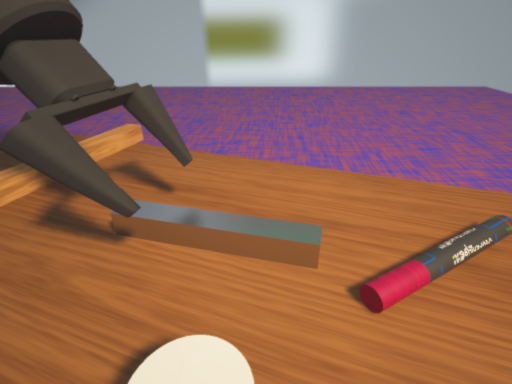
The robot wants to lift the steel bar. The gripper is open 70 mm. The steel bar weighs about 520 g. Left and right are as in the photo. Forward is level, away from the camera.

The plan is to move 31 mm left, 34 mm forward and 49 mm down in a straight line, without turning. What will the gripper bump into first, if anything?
The table
